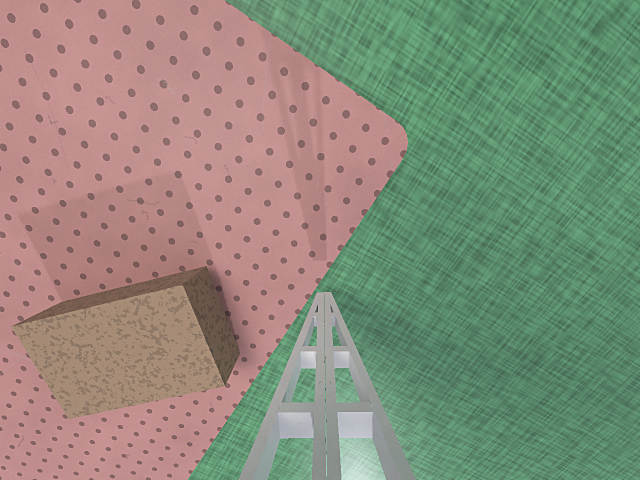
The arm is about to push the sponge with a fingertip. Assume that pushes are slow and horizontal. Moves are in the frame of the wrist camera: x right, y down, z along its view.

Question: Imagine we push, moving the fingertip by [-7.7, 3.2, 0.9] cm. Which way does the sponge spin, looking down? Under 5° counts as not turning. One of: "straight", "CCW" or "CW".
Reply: CW

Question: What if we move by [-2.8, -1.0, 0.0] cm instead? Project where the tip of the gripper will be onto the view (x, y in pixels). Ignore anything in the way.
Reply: [272, 278]

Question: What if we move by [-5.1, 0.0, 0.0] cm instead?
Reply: [230, 295]

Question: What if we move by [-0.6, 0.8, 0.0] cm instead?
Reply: [312, 310]

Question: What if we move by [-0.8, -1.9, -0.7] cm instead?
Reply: [309, 261]
